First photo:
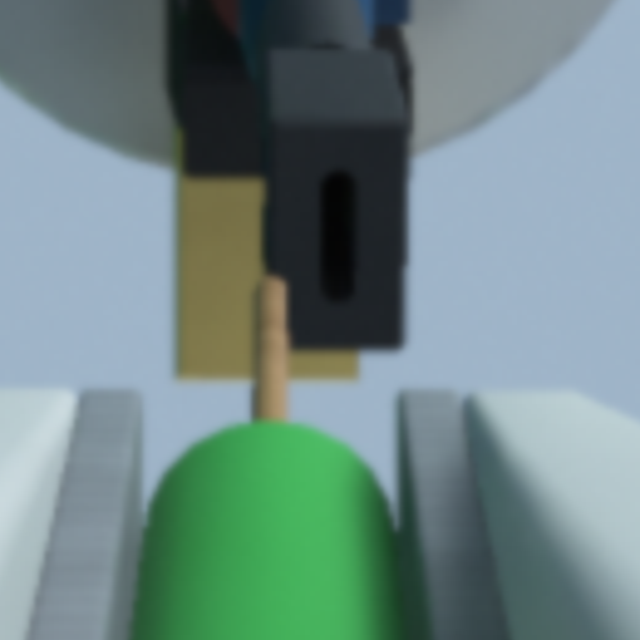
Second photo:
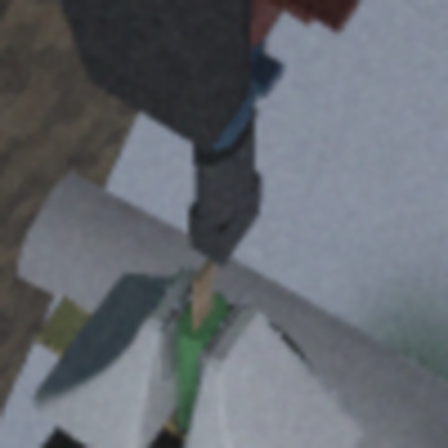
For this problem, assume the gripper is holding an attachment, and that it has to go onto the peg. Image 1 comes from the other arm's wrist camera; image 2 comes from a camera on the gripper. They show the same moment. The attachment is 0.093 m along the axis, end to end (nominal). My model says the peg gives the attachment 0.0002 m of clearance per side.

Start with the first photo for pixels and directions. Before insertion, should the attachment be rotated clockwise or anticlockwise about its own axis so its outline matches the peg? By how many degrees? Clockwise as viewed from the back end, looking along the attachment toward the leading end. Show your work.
Across its leading end, its midline runs from (267, 236) to (408, 237)
Matched to the peg, that would run from (267, 237) to (408, 237)
So it's rolled about 0°
Final answer: 0°
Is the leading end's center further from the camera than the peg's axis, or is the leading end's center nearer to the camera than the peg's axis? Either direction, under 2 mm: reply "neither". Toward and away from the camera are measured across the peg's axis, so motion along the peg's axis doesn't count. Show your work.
The first photo: leading end at (338, 237), peg at (270, 351)
The second photo: leading end at (225, 229), peg at (204, 269)
Let g be the gap along the axis, d the offset away from the first photo's camera, and s the offset to the right in the first photo
s ≈ 2.9 mm
In the first photo it looks 5.0 mm out along the axis: 0.29 g - 0.96 d + 0.05 s = 5.0
In the second photo it looks 6.2 mm out along the axis: 0.34 g + 0.77 d - 0.53 s = 6.2
Solving: g = 20.3 mm, d = 1.1 mm
Final answer: neither
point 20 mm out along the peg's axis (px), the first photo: (270, 220)
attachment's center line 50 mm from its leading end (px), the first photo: (305, 12)
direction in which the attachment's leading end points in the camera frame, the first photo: [0.03, 0.20, -0.98]
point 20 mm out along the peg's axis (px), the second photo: (206, 224)
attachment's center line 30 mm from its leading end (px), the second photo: (224, 148)
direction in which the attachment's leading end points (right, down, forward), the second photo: [0.02, 0.27, 0.96]
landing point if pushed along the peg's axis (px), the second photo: (221, 274)
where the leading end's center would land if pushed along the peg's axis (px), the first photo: (350, 373)
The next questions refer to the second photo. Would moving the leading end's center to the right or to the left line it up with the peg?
left
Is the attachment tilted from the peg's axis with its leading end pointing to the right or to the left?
right
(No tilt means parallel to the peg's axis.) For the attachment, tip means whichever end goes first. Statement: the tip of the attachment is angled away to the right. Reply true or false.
true
